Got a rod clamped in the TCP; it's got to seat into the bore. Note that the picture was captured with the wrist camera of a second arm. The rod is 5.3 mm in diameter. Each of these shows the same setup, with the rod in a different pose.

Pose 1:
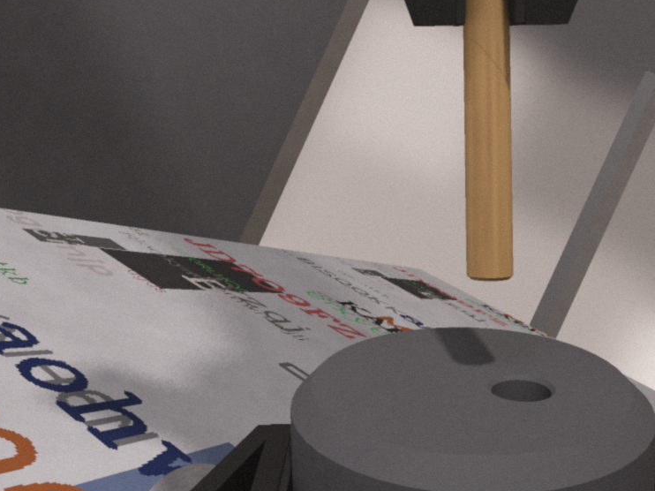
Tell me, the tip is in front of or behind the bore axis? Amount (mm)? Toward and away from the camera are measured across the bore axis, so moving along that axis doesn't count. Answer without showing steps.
2 mm behind
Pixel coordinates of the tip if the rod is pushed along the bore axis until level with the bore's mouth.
x=489, y=378
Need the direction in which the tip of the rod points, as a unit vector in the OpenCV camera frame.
[0.01, 1.00, 0.00]

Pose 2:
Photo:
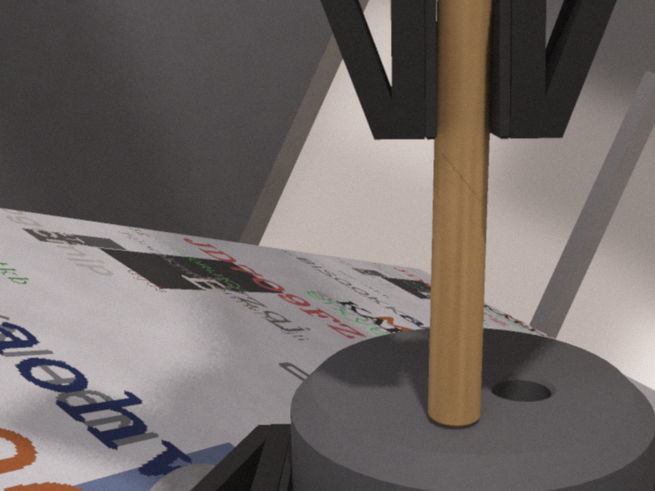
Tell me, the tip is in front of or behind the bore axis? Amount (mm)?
9 mm in front
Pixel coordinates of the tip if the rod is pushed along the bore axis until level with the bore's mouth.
x=453, y=418
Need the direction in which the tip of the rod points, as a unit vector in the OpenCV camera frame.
[-0.01, 0.99, 0.15]

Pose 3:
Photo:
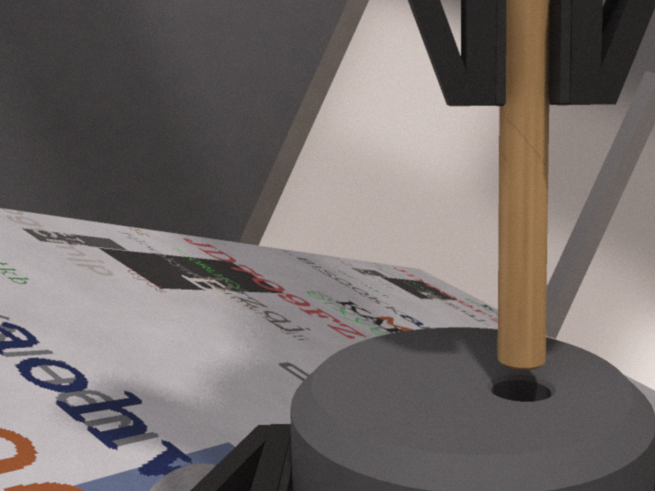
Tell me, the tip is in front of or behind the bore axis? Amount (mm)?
0 mm
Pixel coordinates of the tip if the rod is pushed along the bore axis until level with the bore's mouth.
x=521, y=387
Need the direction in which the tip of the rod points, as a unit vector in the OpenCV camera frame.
[0.01, 0.99, 0.12]

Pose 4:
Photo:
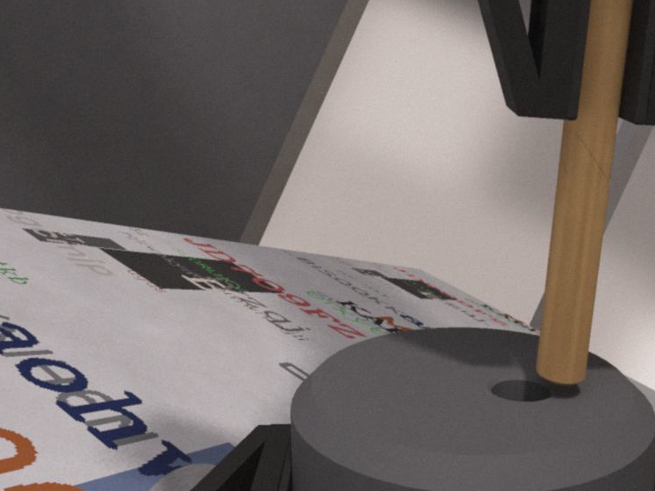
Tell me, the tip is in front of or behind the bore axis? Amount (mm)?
1 mm in front
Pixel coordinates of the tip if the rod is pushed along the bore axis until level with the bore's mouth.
x=559, y=392
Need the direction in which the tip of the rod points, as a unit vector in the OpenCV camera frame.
[-0.06, 0.98, 0.20]

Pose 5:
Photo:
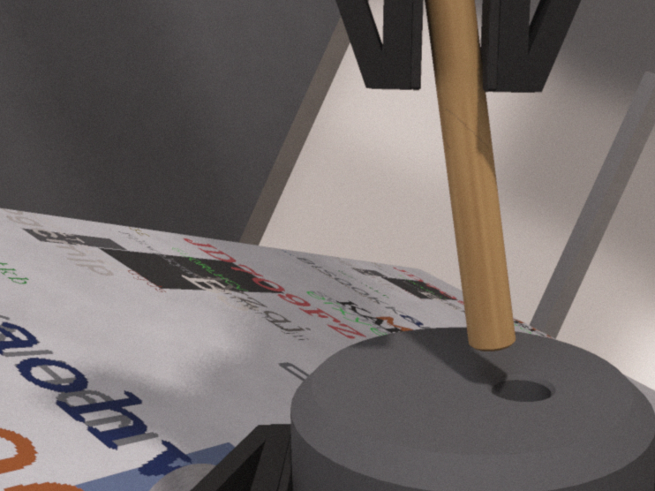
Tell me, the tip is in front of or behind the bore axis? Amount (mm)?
1 mm behind
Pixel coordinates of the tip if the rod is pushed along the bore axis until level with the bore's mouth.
x=492, y=384
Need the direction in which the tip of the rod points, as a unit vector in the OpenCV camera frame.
[0.14, 0.98, 0.12]

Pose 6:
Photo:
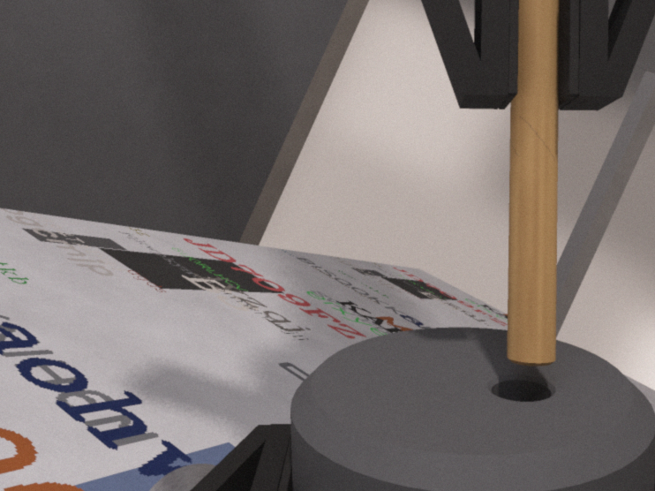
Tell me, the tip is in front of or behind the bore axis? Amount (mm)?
1 mm in front
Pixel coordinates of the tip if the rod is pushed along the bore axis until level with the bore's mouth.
x=530, y=390
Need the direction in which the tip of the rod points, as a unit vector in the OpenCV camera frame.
[-0.02, 1.00, -0.04]

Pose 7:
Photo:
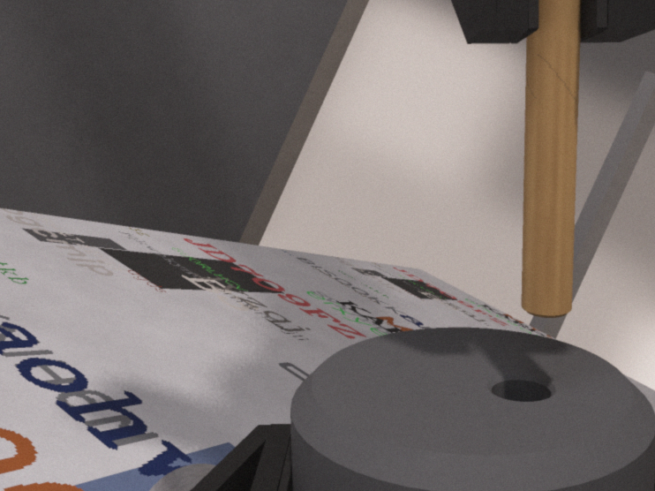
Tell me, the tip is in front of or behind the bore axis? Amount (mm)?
2 mm in front
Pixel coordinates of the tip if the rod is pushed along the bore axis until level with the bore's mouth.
x=545, y=397
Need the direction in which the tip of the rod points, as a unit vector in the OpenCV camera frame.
[0.01, 0.99, 0.17]

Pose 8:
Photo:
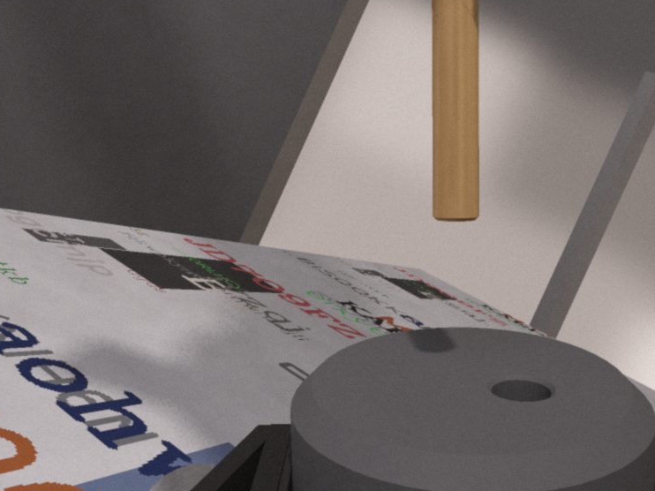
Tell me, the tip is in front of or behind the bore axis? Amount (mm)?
2 mm behind
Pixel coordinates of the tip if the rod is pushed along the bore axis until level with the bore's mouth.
x=455, y=376
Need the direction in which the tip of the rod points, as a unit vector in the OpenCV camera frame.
[0.01, 1.00, 0.03]
